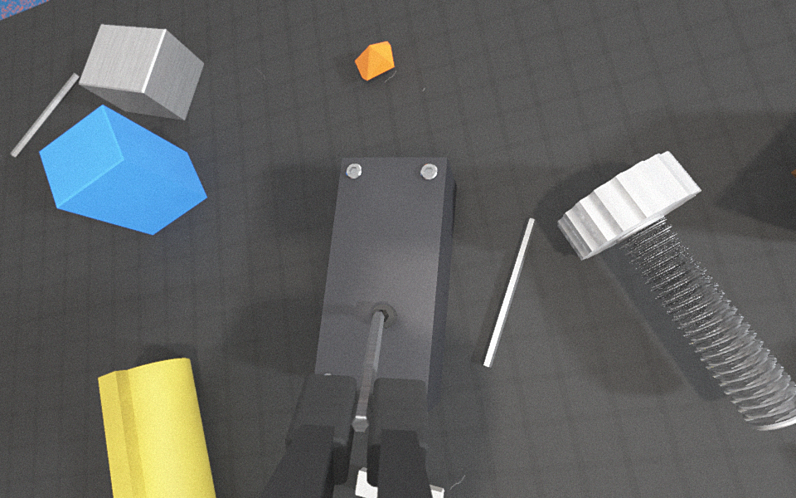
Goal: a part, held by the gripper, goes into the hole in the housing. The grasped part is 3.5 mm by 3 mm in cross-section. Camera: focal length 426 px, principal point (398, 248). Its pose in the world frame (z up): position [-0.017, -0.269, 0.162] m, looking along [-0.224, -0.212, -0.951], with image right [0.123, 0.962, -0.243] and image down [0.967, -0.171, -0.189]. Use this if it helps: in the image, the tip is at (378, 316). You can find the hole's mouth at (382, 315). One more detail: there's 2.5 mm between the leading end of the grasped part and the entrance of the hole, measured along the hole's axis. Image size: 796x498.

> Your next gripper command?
Swing the part's tail end 19.8° toward the top of the picture and 16.3° to the far side, pivoting on its tip. Then slide it straight in.

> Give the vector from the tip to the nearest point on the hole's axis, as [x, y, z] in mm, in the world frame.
[-0.1, 0.5, 0.0]

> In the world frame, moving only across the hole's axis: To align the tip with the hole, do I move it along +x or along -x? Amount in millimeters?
-x, 0.1 mm

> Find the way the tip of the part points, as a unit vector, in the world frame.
[-0.40, -0.16, -0.90]

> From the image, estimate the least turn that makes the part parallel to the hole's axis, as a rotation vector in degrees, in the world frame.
[10, -23, 0]

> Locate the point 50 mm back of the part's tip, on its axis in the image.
(363, 405)

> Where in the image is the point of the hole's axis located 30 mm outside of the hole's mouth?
(348, 310)

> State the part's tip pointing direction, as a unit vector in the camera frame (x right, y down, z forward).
[0.01, -0.18, 0.98]

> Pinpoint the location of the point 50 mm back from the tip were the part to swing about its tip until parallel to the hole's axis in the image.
(304, 305)

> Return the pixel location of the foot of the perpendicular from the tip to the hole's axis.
(380, 315)

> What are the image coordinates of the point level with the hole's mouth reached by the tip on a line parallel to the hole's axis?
(381, 316)
